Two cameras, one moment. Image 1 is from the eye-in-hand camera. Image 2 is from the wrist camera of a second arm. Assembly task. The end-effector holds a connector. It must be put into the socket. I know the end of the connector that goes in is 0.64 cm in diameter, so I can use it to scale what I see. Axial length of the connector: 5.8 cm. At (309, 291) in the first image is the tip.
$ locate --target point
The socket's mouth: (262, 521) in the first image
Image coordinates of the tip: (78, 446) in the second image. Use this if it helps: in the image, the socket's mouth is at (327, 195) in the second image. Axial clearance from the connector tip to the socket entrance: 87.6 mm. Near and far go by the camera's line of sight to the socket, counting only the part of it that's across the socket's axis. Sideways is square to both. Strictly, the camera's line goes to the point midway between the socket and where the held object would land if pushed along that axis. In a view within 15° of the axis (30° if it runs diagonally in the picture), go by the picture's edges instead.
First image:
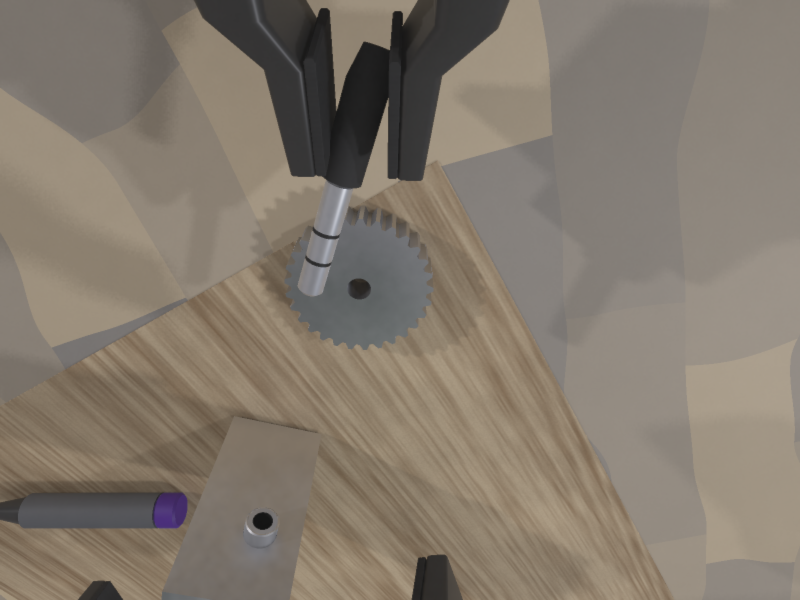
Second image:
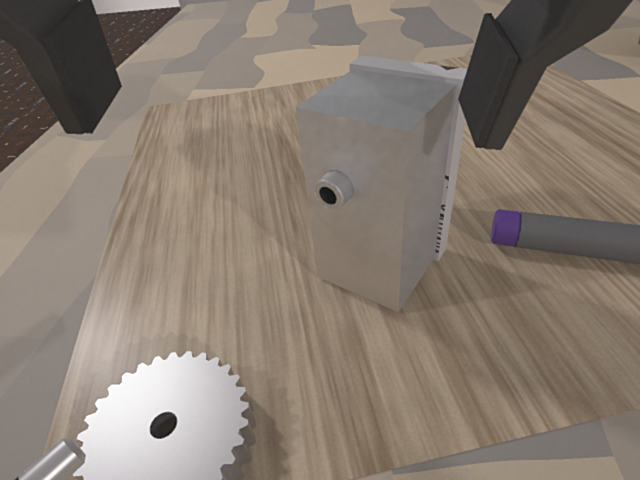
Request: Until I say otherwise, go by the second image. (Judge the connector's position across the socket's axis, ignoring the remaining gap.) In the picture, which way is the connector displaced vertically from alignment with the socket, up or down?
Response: Down
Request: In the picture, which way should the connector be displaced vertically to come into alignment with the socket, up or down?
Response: Up
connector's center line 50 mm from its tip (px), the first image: (367, 87)
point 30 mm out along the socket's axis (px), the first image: (276, 458)
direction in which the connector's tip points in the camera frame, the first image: [-0.32, 0.82, 0.48]
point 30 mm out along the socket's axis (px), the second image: (265, 253)
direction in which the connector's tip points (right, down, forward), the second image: [0.61, -0.56, 0.56]
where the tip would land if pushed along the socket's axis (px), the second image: (331, 202)
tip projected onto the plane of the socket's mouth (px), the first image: (261, 514)
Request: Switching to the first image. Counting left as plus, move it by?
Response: -1.0 mm
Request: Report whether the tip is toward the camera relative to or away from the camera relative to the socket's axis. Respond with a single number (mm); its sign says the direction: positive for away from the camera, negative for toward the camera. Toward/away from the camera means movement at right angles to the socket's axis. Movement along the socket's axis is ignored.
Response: +2.3
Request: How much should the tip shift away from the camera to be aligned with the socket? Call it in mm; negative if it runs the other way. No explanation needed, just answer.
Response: -2.3
